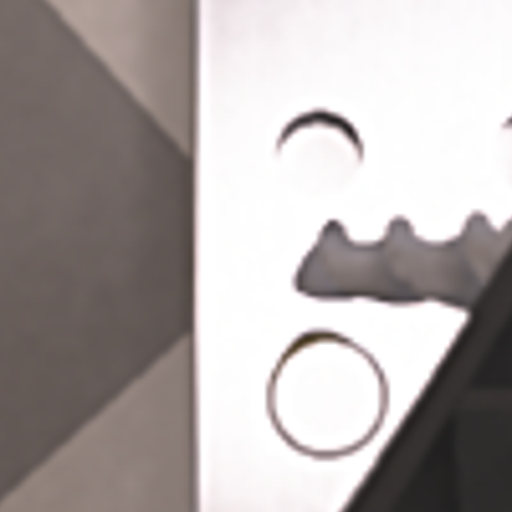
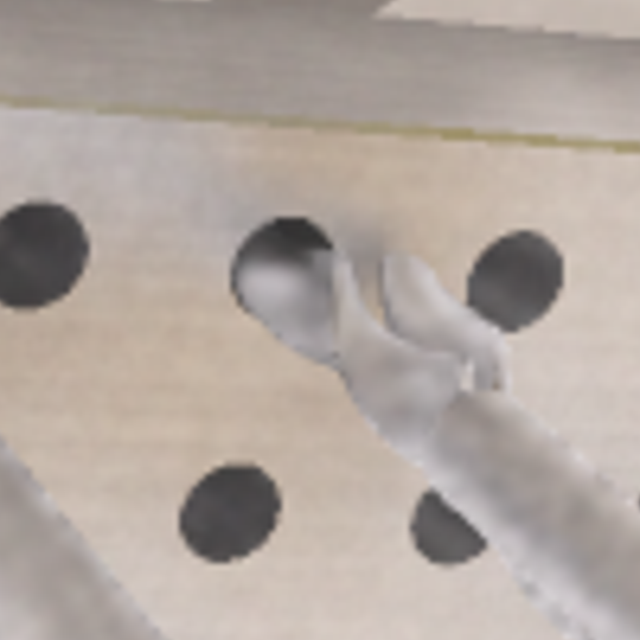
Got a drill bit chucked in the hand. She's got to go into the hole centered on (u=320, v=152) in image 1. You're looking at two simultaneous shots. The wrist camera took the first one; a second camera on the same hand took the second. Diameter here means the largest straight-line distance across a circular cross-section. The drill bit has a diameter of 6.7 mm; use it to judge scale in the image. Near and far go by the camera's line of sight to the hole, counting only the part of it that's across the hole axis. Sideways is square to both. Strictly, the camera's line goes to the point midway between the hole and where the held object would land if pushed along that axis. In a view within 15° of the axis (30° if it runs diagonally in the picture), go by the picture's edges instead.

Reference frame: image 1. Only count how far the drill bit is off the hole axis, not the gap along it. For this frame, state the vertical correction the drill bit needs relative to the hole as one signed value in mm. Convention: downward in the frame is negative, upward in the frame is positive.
+8 mm
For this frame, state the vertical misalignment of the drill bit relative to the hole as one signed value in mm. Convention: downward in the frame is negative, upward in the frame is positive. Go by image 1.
-8 mm
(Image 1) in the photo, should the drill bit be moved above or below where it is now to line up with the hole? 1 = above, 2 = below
1
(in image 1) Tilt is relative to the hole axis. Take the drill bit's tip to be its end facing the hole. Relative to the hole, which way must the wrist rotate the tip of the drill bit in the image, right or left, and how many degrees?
Right, 15 degrees
